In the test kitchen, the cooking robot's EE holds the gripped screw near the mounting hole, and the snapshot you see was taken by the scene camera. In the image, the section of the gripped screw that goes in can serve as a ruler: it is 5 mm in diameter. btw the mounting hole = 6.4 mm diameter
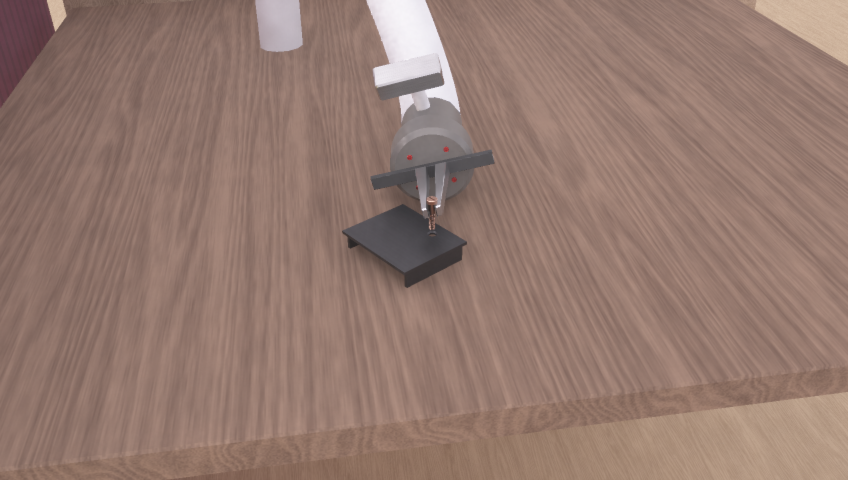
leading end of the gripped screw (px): (432, 228)
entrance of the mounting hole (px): (432, 233)
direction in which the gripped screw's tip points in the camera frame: [0.02, 0.84, 0.54]
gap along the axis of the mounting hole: 0.0059 m
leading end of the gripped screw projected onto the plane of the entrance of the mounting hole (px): (432, 234)
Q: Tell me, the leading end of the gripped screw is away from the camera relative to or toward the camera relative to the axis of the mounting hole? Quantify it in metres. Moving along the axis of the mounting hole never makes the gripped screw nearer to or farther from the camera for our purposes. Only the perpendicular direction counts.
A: 0.0011 m toward
